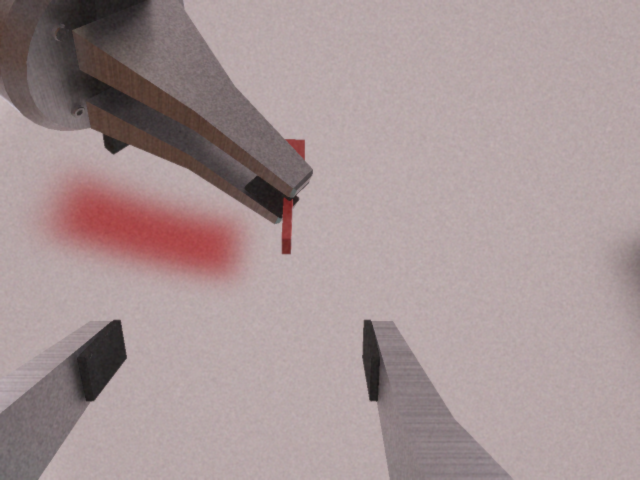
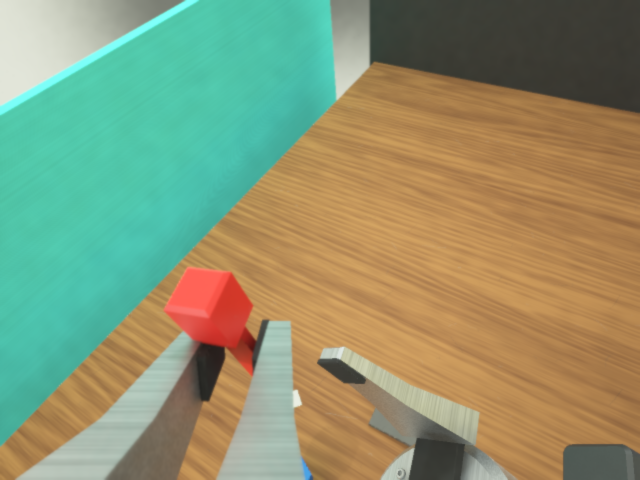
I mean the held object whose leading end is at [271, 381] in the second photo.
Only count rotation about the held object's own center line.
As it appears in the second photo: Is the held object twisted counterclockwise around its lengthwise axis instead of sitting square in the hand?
No
